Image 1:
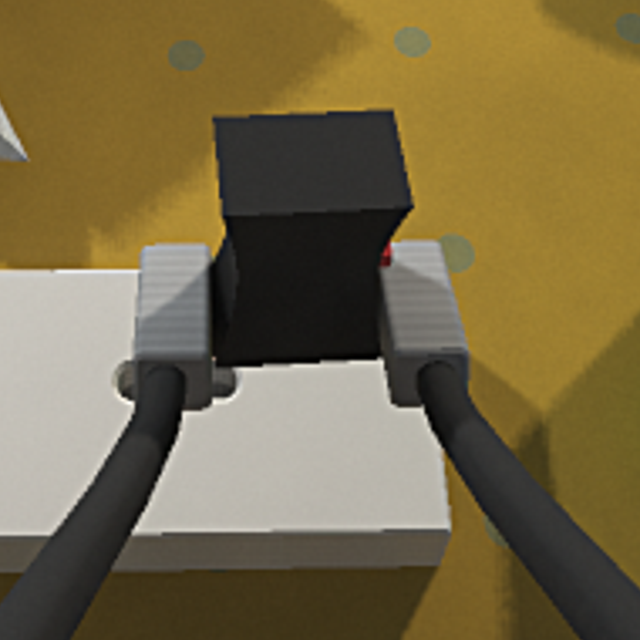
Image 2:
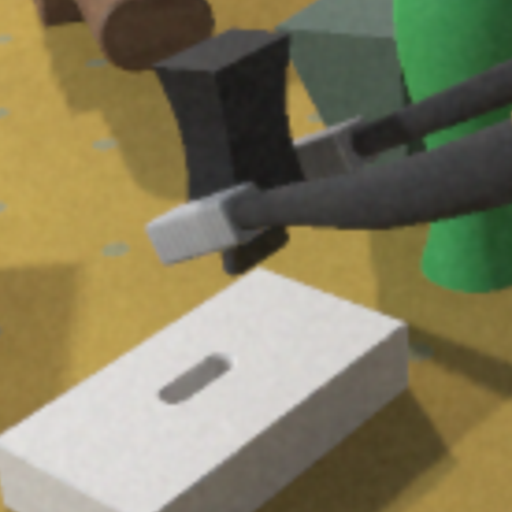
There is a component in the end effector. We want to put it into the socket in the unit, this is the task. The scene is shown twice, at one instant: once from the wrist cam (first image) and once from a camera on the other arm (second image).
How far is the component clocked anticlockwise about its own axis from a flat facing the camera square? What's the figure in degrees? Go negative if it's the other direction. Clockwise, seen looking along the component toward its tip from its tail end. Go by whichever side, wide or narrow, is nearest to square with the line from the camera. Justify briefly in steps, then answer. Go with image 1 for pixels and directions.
Across its tip, its midline runs from (230, 348) to (349, 341)
Square to the camera, that would run from (230, 336) to (349, 353)
So it's rolled about 12° anticlockwise
So: 12

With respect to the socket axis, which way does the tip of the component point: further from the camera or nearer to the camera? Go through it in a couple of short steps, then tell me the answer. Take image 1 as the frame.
If it were straight, the component would be seen about 23° from end-on
It's seen about 30° from end-on
Its tail end leans 30 - 23 = 7° further from the camera, so its tip points nearer to the camera
So: nearer

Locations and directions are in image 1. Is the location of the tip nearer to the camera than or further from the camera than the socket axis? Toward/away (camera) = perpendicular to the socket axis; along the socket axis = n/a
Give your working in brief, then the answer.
Image 1: tip at (290, 345), socket at (177, 380)
Image 2: tip at (257, 257), socket at (198, 377)
Let g be the gap along the axis, d the offset away from image 1's camera, and s the offset to the right in image 1
s ≈ 15.4 mm
In image 1 it looks 3.4 mm out along the axis: 0.37 g + 0.92 d - 0.09 s = 3.4
In image 2 it looks 20.5 mm out along the axis: 0.82 g + 0.43 d + 0.37 s = 20.5
Solving: g = 19.4 mm, d = -2.6 mm
So: nearer

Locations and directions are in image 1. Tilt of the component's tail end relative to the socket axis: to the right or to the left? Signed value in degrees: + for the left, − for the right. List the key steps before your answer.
Tip at (290, 345)
30 mm back along its center line: (305, 209)
If it were straight, that would be at (300, 238)
The difference has a component of 5.5 px to the right
At about 8.52 px/mm, that's 5.5 / 8.52 = 0.6 mm
Its tail end leans asin(0.6 / 30) = 1° that way, so its tip points to the left
So: -1

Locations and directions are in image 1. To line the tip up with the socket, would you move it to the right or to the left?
left

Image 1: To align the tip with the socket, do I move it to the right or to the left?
left

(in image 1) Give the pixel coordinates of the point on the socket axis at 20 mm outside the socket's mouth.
(174, 321)

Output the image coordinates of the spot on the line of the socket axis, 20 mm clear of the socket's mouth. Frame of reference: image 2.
(187, 285)

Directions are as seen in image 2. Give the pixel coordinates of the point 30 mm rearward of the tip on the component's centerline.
(231, 101)

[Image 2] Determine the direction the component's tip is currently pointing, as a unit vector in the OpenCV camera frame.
[0.14, 0.89, 0.44]

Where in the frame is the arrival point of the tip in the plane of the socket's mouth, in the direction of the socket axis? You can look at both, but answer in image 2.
(264, 344)

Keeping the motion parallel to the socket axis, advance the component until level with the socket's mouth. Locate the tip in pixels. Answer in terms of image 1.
(284, 401)
